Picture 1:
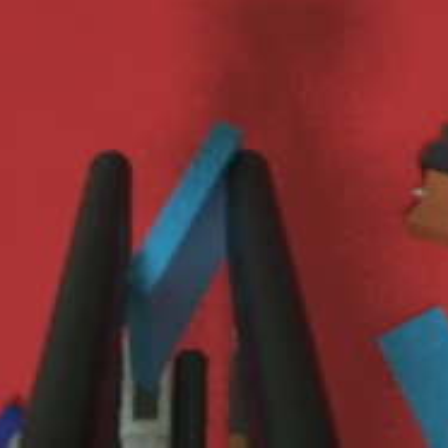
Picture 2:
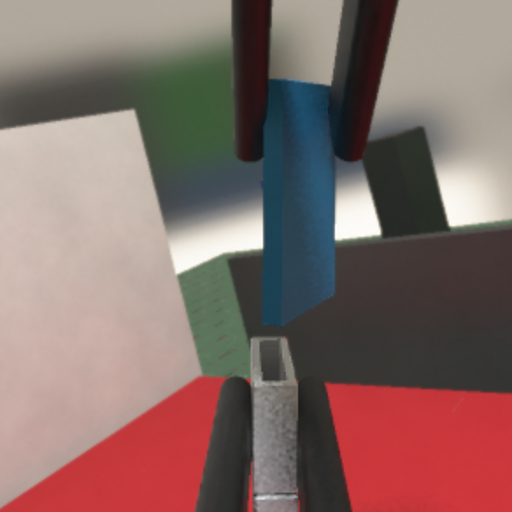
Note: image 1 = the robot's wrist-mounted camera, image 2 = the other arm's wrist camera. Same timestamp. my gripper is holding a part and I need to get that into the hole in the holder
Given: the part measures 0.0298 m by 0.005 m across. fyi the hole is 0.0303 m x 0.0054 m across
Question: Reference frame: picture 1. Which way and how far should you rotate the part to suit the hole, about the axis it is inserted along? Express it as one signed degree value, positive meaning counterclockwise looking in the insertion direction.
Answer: +31°
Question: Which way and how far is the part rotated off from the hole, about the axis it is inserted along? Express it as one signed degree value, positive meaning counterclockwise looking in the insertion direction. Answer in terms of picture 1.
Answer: -31°
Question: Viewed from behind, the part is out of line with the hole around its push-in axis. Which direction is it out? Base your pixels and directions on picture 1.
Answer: Clockwise
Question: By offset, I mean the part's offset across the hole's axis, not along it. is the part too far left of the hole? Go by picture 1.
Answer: no
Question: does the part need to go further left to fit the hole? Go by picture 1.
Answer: yes
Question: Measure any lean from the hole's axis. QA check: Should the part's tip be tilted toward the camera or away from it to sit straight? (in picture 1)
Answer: The tip should be tilted 3° toward the camera.
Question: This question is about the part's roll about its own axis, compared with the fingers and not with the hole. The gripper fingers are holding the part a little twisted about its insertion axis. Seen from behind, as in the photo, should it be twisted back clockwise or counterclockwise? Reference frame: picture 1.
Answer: Counterclockwise
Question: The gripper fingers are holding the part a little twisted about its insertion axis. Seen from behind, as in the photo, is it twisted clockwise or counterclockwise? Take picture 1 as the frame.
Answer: Clockwise
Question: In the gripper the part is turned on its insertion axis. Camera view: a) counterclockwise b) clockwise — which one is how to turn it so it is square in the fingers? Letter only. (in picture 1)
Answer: a
